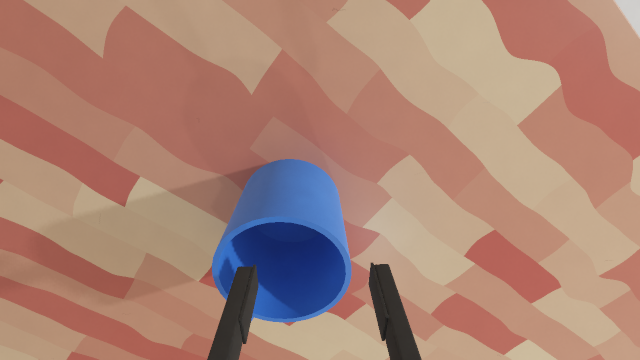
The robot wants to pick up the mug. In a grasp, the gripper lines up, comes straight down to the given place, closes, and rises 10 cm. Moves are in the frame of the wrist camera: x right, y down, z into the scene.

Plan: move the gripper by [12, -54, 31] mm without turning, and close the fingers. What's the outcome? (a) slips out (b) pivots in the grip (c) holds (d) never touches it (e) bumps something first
d

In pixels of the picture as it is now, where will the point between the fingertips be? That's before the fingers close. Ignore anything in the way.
[334, 170]

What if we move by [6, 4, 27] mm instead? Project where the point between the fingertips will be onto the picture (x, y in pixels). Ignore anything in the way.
[323, 265]

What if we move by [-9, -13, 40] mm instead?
[301, 233]
